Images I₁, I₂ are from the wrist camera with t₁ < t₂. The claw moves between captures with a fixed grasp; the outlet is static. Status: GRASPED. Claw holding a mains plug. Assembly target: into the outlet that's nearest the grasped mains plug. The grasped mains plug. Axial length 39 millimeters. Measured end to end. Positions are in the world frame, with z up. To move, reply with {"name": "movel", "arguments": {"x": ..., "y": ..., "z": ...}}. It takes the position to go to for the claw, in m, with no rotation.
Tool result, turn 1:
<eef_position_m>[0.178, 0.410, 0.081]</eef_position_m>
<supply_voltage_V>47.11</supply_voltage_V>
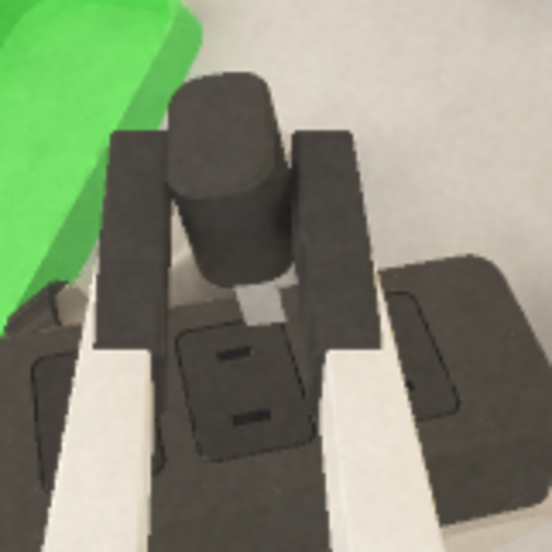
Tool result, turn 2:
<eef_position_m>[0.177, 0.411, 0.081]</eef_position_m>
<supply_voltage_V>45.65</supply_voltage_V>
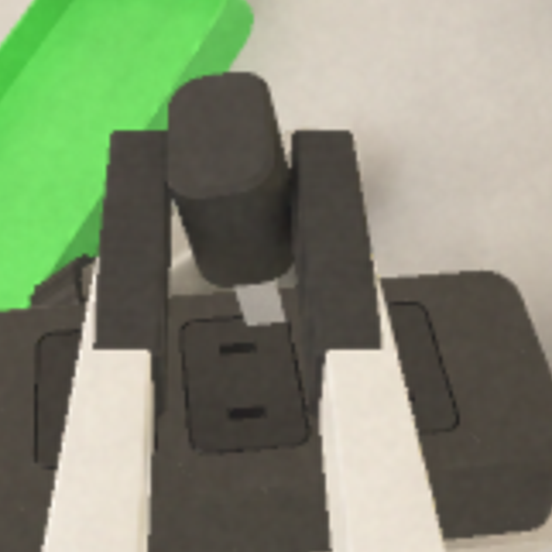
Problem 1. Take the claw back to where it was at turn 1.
{"name": "movel", "arguments": {"x": 0.178, "y": 0.410, "z": 0.081}}
